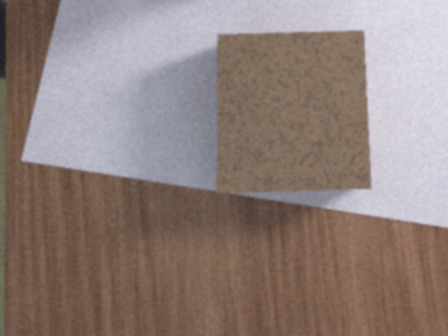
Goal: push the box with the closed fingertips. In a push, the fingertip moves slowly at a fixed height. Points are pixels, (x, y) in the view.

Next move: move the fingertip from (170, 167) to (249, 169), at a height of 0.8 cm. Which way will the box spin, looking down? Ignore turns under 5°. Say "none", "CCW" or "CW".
CCW
